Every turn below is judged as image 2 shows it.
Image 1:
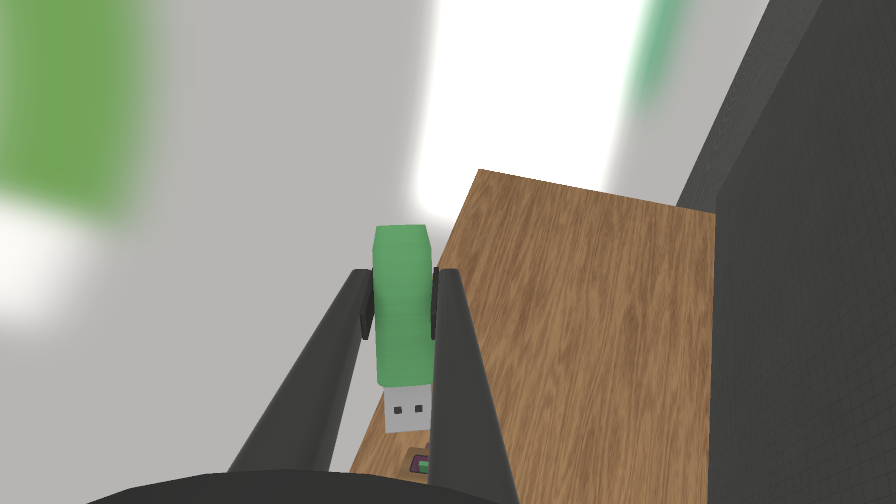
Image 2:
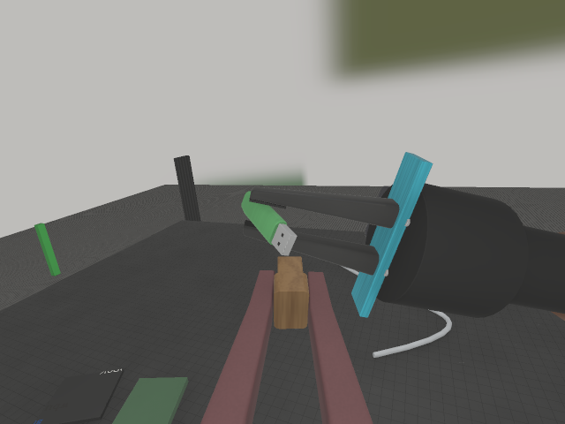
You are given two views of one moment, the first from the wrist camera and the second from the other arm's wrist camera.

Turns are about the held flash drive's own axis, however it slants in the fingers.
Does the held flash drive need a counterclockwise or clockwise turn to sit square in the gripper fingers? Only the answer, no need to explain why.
counterclockwise
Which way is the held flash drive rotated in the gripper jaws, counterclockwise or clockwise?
clockwise
